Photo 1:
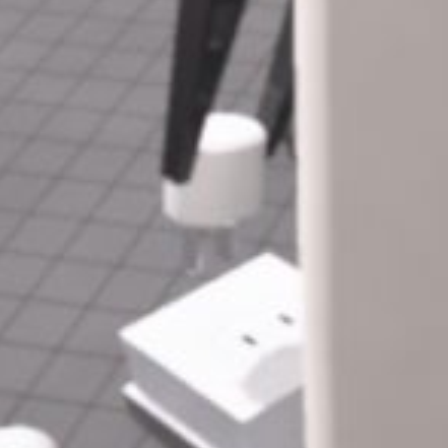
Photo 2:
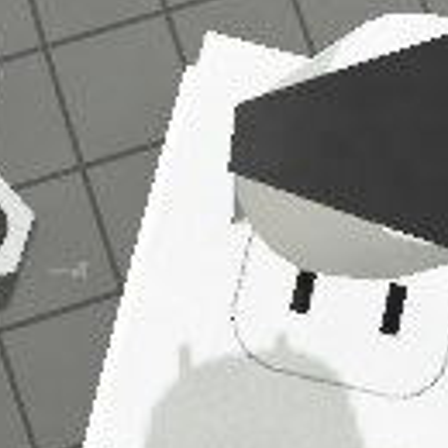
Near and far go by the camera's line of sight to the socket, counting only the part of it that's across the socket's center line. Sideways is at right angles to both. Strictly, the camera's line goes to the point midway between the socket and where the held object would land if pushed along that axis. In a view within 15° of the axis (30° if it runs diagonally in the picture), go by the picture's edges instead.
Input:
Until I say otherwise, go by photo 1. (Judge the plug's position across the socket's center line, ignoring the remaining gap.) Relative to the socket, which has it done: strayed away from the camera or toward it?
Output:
toward

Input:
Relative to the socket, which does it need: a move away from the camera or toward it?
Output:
away

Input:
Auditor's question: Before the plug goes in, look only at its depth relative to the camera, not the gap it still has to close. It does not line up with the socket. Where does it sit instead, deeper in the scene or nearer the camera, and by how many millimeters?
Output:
Nearer the camera, 4 mm

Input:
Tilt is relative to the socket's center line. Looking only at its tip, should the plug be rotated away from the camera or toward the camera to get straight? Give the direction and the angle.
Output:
Away from the camera, 7°

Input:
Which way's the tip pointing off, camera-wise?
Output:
Toward the camera.

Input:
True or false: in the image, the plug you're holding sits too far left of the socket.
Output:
True

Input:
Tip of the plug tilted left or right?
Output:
Left

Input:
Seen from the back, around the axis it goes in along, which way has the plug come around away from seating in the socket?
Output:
Counterclockwise

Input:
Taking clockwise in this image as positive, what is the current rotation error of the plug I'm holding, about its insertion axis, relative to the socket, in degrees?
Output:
-13°
